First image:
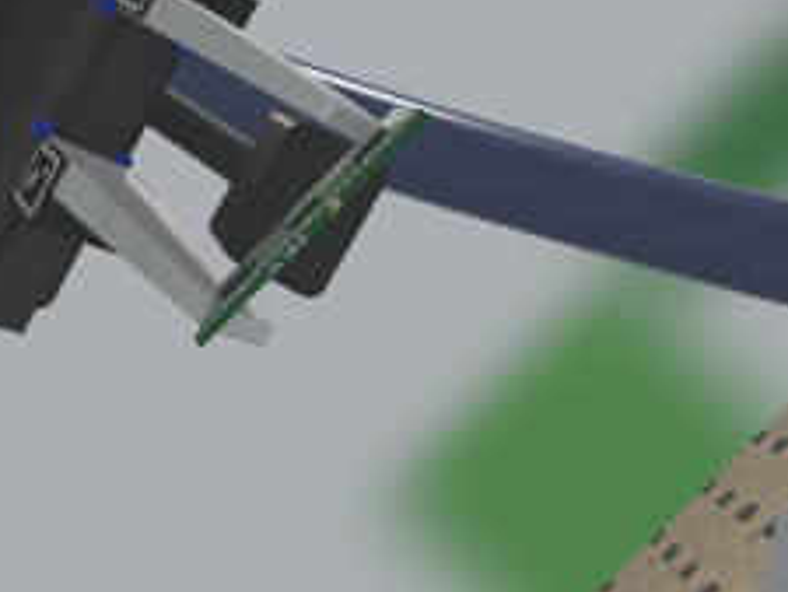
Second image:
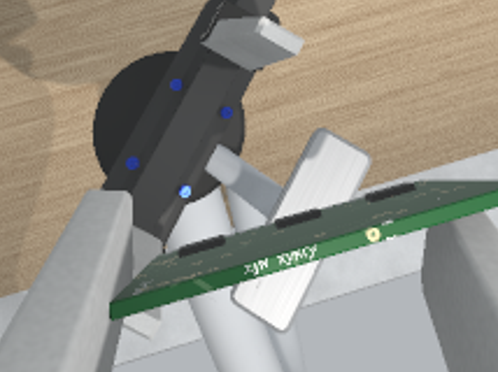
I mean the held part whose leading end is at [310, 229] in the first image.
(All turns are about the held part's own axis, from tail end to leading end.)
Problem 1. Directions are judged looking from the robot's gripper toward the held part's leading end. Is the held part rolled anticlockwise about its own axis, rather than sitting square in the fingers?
Yes

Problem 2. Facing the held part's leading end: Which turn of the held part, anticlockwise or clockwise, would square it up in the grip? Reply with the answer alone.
Anticlockwise
